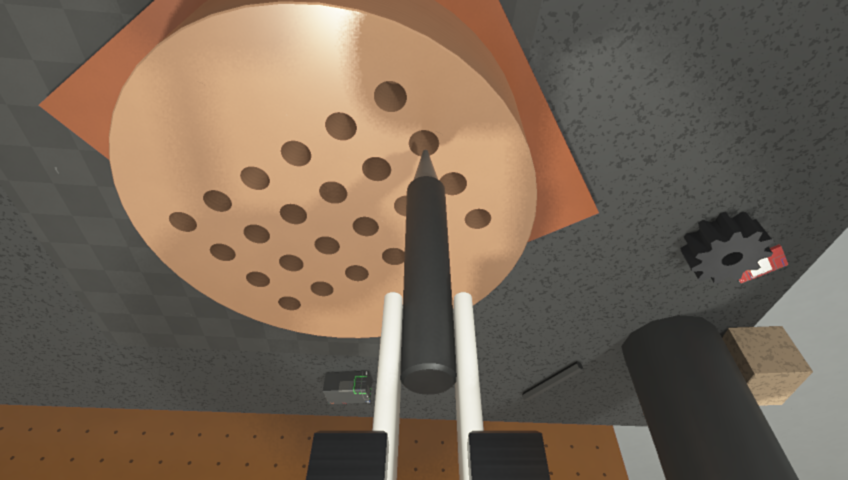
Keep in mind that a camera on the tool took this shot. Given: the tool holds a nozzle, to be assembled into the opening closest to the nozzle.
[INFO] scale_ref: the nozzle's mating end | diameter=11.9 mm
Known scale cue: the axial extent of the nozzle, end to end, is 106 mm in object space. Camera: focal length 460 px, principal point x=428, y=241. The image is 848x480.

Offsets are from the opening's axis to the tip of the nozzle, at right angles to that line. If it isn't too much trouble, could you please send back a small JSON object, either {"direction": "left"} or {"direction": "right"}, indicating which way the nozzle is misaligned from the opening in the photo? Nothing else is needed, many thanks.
{"direction": "right"}
